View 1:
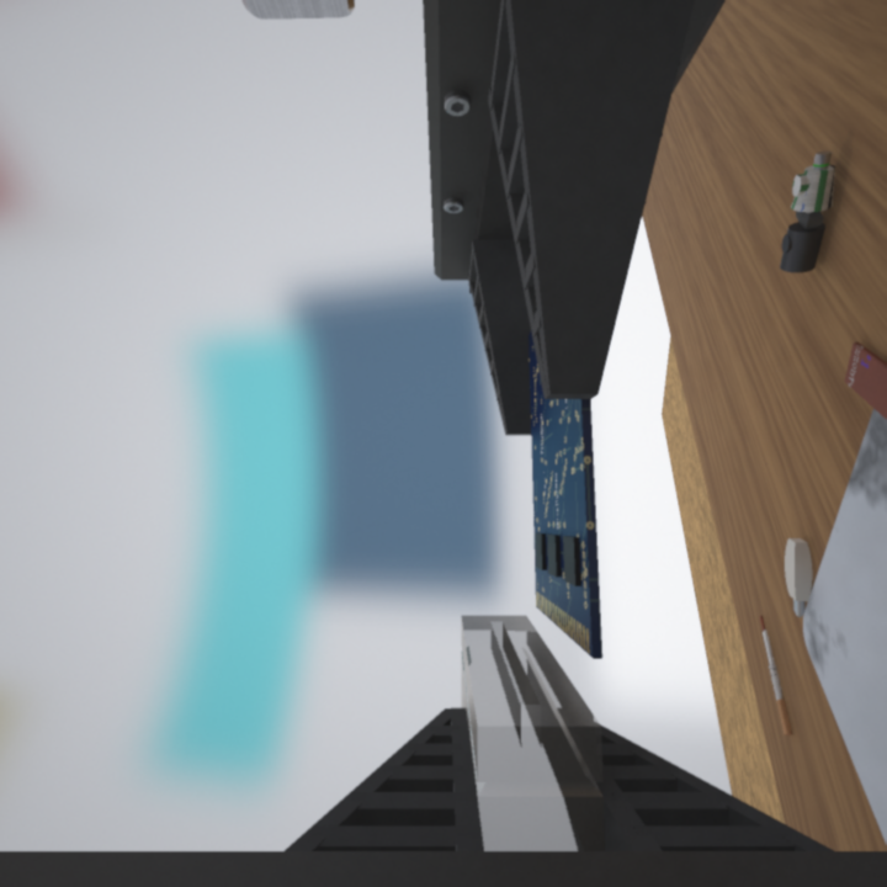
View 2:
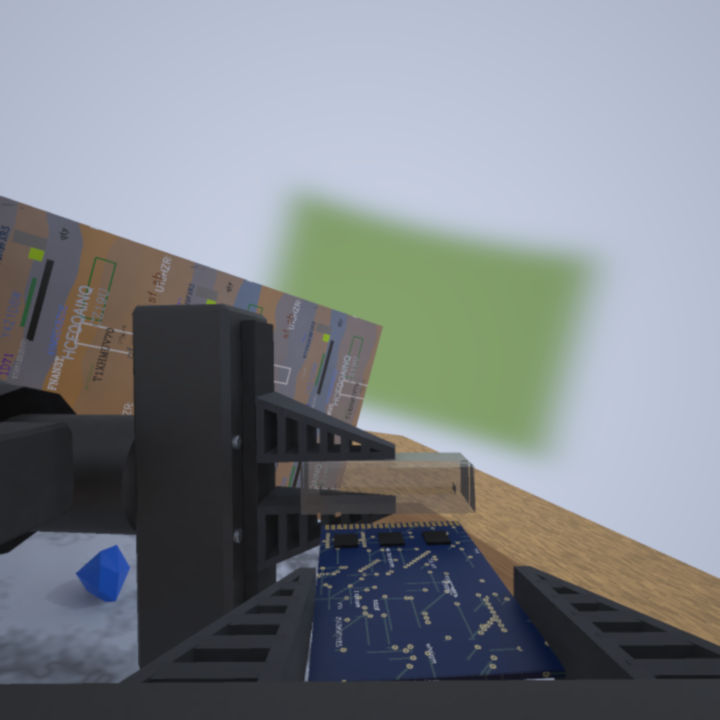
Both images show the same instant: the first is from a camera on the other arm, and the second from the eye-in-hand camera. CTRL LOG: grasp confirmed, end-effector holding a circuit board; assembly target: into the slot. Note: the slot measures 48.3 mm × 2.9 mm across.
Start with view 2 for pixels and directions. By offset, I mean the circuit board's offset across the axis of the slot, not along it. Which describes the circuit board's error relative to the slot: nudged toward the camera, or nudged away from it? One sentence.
It's nudged away from the camera.

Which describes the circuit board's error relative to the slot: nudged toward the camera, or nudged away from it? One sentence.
It's nudged away from the camera.

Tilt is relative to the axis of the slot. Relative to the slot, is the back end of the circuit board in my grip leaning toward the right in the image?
Yes
